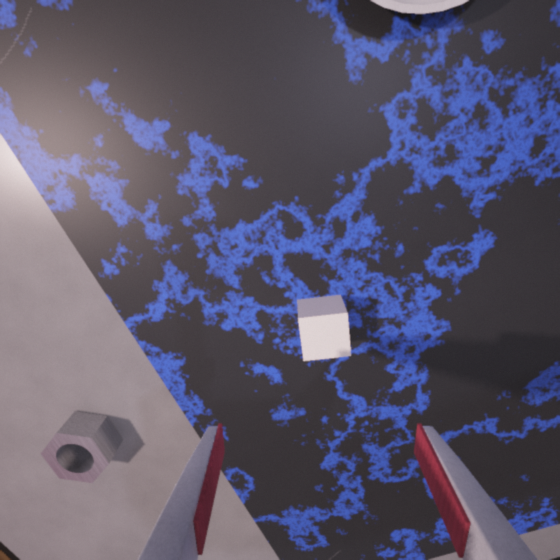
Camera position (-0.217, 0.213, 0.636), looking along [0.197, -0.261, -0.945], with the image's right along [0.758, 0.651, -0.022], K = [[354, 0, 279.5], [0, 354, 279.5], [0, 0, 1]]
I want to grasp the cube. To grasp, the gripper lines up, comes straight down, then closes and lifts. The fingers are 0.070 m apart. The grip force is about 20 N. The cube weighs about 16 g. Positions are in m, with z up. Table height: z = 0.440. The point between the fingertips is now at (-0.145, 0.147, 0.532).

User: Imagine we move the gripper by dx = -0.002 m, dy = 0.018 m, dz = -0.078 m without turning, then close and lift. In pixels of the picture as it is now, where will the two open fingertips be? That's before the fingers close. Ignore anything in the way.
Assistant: (263, 313) and (389, 312)

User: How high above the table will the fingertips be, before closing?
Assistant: 0.014 m

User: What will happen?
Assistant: It's held firmly, and lifts cleanly.

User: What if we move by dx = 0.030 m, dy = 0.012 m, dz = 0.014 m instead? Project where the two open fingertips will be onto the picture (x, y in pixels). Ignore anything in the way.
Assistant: (307, 491) and (517, 492)

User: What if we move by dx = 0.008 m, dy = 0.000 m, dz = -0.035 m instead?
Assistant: (250, 390) and (401, 390)
